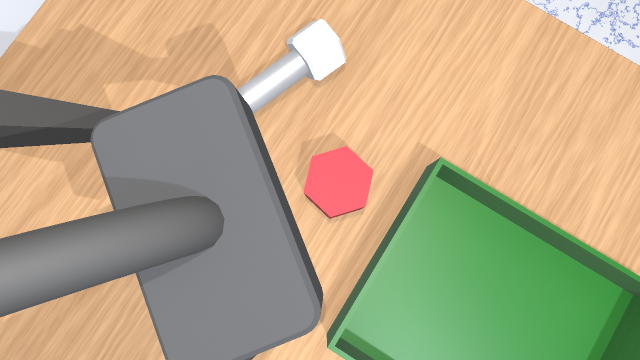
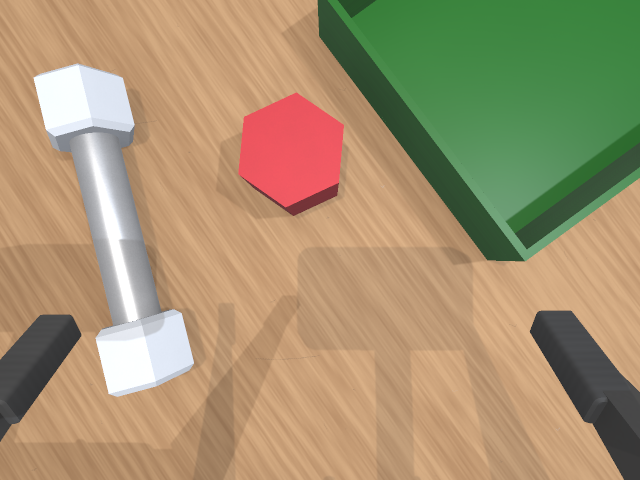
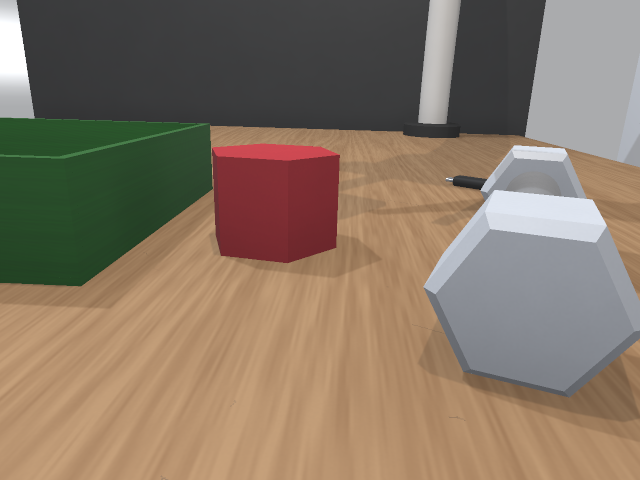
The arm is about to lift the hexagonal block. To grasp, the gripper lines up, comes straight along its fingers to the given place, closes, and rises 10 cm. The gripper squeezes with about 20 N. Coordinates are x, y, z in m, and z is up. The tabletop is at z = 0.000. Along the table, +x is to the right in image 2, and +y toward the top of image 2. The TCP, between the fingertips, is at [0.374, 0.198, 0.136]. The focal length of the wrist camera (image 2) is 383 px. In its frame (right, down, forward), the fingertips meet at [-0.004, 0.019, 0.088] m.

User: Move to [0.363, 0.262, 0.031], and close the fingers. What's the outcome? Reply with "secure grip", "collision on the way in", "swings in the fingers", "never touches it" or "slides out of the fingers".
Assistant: secure grip

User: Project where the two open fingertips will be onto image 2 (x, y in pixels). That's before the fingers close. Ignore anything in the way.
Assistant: [195, 163] and [398, 160]

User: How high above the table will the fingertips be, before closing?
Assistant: 0.031 m

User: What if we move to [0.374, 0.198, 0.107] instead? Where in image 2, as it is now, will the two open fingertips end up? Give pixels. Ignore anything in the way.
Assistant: [139, 306] and [480, 303]

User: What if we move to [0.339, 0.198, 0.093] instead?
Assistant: [61, 302] and [363, 299]
